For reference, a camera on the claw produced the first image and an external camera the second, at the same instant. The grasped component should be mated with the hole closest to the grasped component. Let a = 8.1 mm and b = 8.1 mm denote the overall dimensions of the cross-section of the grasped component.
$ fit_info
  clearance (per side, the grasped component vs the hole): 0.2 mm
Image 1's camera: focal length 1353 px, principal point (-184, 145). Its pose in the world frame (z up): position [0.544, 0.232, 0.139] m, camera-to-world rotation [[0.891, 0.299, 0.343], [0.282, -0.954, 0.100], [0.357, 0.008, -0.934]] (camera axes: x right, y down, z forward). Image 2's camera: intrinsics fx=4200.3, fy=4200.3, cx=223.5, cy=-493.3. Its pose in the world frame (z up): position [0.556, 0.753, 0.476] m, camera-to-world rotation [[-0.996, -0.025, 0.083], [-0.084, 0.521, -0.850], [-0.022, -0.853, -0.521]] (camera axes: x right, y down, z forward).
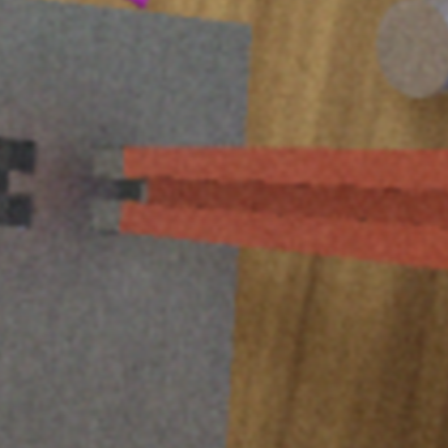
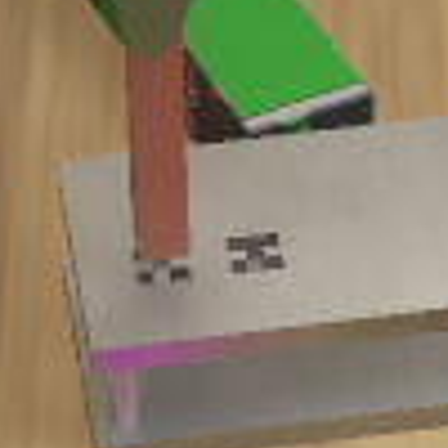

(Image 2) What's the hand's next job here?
It's lined up and straight, so guide it straight in.

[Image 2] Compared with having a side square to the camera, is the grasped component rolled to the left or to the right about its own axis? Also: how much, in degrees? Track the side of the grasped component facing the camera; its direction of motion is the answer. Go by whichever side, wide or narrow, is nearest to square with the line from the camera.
Hard to tell from this view: probably between 7° left and 24° right. I'd look again from closer, or from another side.

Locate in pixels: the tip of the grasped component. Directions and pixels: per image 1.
(158, 191)

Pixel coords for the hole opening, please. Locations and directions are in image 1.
(129, 190)

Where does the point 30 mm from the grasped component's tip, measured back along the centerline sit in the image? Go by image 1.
(396, 206)

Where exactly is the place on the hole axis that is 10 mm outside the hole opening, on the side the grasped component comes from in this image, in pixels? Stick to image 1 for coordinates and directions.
(191, 194)

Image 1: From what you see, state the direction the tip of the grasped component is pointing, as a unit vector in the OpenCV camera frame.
[-0.36, -0.01, 0.93]

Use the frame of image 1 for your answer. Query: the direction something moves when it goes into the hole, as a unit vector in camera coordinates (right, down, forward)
[-0.36, -0.01, 0.93]

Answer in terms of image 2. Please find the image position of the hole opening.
(161, 264)

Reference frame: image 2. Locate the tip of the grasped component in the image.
(161, 241)

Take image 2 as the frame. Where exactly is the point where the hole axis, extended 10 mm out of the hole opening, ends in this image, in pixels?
(159, 216)

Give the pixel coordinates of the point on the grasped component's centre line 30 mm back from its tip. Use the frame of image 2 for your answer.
(155, 93)

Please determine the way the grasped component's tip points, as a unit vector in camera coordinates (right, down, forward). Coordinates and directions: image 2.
[0.02, 0.85, 0.52]

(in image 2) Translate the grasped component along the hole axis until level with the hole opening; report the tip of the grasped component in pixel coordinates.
(162, 264)

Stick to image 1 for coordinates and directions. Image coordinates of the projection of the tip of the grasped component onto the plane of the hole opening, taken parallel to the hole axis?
(128, 189)
